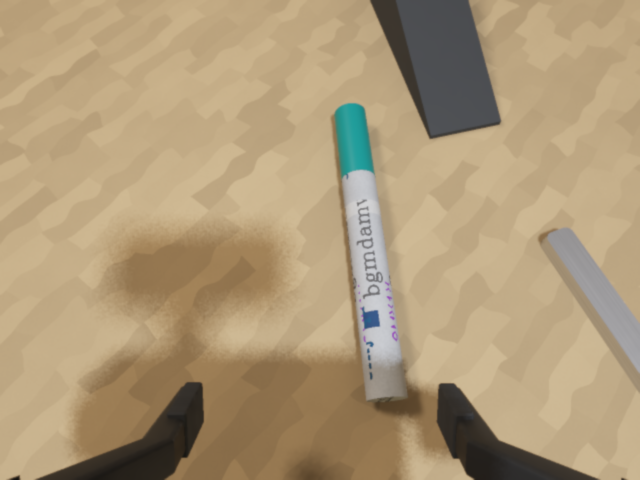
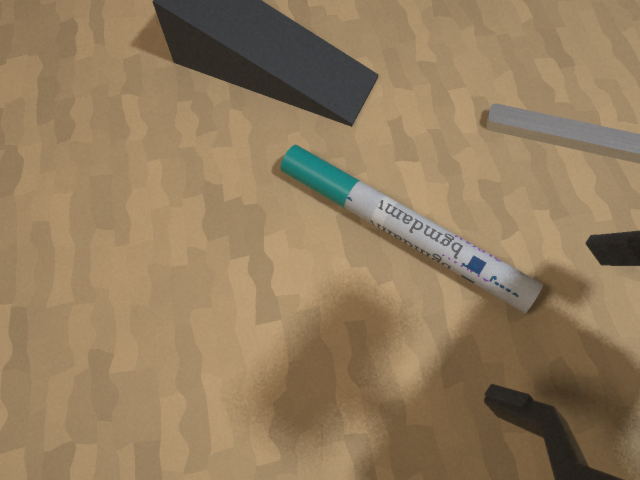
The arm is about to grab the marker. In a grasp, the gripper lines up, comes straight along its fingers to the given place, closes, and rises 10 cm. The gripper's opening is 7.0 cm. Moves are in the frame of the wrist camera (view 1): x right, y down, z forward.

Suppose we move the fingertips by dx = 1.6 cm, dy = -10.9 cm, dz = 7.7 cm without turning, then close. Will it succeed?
No

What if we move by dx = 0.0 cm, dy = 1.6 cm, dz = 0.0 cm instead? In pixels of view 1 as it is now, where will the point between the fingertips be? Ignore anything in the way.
(320, 456)

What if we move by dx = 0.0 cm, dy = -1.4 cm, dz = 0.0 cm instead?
(320, 355)

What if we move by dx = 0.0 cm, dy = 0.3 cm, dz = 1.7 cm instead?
(320, 393)
